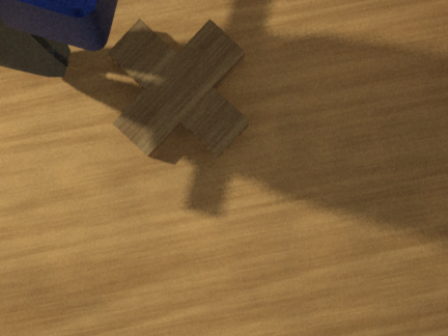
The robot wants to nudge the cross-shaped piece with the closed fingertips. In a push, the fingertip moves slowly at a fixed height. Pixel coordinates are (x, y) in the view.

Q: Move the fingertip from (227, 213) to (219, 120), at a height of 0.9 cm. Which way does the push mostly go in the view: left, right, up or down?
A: up

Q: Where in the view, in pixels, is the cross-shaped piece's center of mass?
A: (180, 90)

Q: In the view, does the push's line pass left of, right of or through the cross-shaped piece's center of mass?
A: Right of it

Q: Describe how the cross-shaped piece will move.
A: It slides, and turns counterclockwise by about 20° (seen from above).
